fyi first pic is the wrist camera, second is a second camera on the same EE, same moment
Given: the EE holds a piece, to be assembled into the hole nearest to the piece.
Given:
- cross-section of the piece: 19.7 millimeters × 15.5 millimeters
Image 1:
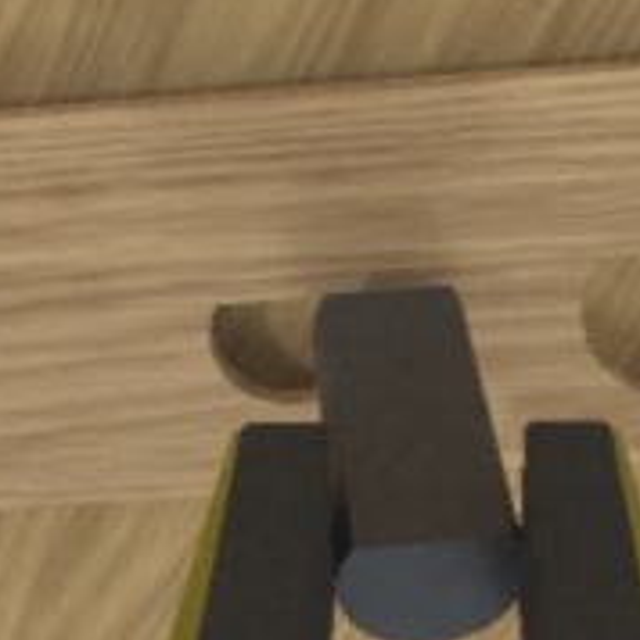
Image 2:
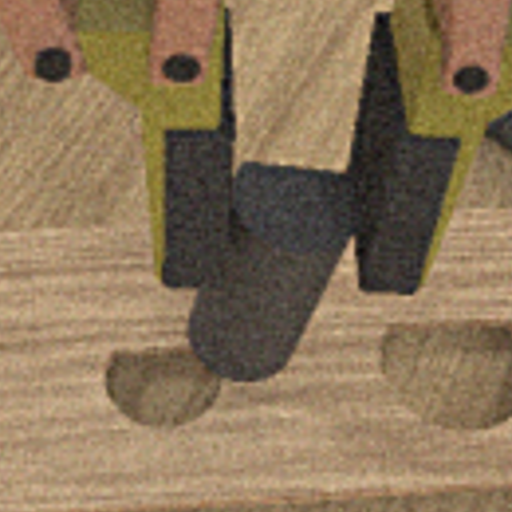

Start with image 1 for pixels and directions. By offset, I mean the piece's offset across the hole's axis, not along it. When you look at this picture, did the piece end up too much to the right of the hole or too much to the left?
right

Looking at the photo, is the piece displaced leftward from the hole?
No

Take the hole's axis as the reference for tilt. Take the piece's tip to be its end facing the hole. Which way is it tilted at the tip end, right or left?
left

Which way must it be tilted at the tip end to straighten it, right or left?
right

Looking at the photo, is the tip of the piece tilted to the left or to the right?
To the left.

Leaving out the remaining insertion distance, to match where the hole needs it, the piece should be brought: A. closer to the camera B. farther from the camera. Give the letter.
B

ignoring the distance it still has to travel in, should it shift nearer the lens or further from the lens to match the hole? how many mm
further from the lens, 8 mm

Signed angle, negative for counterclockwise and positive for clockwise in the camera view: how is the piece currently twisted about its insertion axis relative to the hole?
4.9°

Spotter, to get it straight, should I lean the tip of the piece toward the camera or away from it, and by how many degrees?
Away from the camera, 4.6°

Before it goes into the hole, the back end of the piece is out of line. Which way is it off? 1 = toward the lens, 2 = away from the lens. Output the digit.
2

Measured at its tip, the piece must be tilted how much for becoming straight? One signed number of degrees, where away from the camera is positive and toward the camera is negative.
+4.6°
